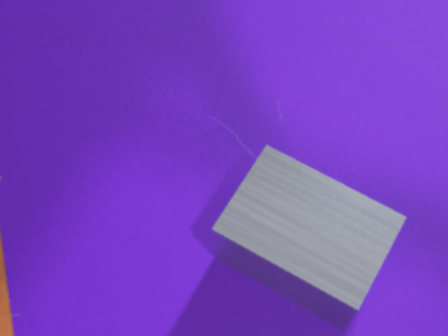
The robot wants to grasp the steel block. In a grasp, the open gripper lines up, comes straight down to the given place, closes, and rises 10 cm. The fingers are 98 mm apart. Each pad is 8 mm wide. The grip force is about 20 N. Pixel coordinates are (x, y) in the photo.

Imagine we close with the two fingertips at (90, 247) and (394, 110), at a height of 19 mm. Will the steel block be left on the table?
Yes.
